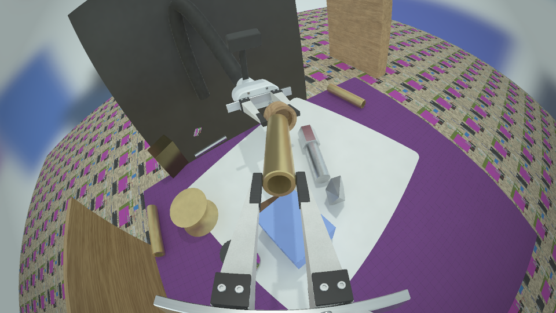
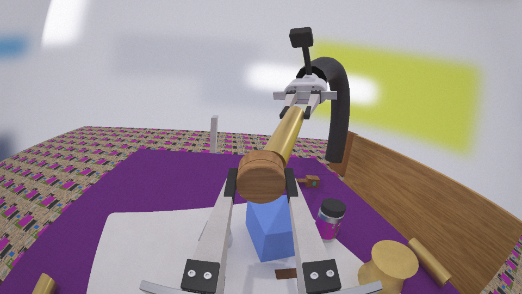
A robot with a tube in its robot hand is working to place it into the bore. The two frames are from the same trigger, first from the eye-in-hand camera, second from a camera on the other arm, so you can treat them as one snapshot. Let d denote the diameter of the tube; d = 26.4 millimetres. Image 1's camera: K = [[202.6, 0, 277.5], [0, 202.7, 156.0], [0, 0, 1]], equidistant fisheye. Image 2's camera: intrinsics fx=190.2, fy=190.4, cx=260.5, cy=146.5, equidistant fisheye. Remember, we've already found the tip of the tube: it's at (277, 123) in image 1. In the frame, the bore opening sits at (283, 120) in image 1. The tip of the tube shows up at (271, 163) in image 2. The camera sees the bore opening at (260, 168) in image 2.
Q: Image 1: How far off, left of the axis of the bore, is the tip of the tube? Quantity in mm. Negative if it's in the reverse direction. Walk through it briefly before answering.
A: Tip at (277, 123), bore at (283, 120)
Gap along the axis ≈ 6.8 mm
Pushed straight in, it lands at (275, 121)
Its miss has a component of 7.3 px left
Scale that way ≈ 0.73 px/mm
Offset = 7.3 / 0.73 = 10.0 mm
Answer: 10.0
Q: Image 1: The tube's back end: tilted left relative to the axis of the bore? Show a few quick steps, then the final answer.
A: Tip at (277, 123)
50 mm back along its center line: (278, 142)
If it were straight, that would be at (294, 140)
The difference has a component of 15.2 px left
At about 0.9 px/mm, that's 15.2 / 0.9 = 16.9 mm
Its back end leans asin(16.9 / 50) = 20° that way, so its tip points right
Answer: Yes
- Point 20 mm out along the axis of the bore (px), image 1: (289, 126)
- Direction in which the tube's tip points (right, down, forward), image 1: [-0.01, -0.54, 0.84]
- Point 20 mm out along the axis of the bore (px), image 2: (260, 156)
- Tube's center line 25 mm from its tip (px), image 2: (279, 148)
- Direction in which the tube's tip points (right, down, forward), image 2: [-0.33, 0.52, -0.79]
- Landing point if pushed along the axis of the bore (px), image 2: (272, 167)
